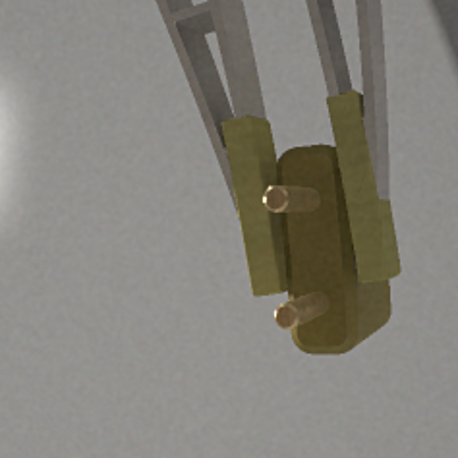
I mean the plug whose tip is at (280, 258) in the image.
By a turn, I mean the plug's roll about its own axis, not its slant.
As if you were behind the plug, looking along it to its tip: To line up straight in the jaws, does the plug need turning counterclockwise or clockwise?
clockwise

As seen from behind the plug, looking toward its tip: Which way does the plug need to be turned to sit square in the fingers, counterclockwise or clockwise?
clockwise

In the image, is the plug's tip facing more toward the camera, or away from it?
toward
